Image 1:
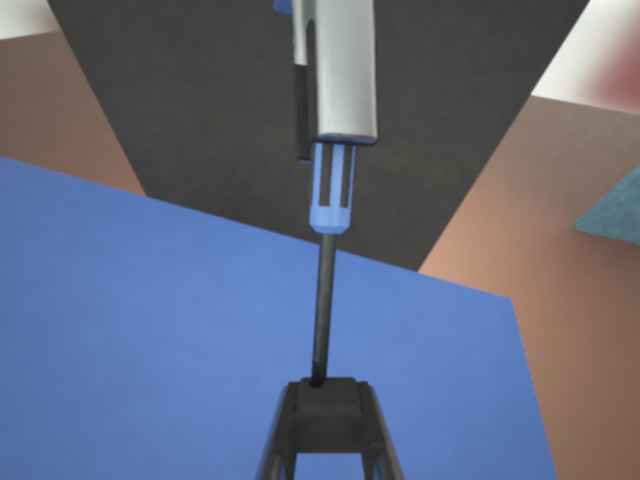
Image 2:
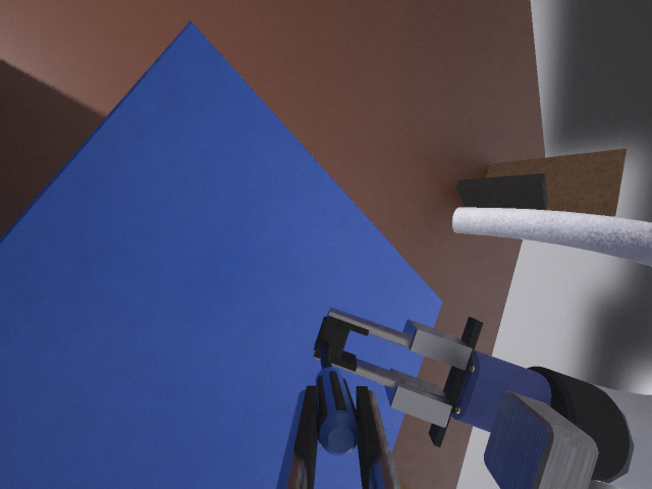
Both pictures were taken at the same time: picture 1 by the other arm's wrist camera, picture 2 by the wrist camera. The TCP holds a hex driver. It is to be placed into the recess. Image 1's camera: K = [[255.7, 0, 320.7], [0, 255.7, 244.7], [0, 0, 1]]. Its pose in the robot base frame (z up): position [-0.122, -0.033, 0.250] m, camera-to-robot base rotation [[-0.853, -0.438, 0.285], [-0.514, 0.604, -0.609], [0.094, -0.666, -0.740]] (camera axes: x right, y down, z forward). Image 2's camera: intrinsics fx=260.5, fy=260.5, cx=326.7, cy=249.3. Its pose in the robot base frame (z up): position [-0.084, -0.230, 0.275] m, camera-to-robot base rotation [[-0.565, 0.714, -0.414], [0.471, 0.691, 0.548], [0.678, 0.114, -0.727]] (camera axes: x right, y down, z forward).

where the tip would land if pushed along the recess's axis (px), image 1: (318, 380)
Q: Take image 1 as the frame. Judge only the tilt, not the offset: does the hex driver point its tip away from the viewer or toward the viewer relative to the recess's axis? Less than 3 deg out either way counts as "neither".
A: away
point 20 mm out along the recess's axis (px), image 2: (324, 355)
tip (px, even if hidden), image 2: (322, 343)
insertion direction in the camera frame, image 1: [0.01, 1.00, 0.06]
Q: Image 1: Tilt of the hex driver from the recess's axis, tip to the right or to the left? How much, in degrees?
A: left, 4 deg
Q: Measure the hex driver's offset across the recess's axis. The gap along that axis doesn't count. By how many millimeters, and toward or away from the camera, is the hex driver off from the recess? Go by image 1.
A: 2.6 mm away from the camera.
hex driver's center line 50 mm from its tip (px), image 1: (326, 267)
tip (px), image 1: (318, 379)
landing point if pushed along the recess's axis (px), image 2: (322, 342)
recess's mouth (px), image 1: (316, 383)
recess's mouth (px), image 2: (325, 345)
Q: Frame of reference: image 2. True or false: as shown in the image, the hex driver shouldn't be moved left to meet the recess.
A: True
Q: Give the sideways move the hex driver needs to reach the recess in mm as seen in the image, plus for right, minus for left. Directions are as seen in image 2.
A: +2.4 mm
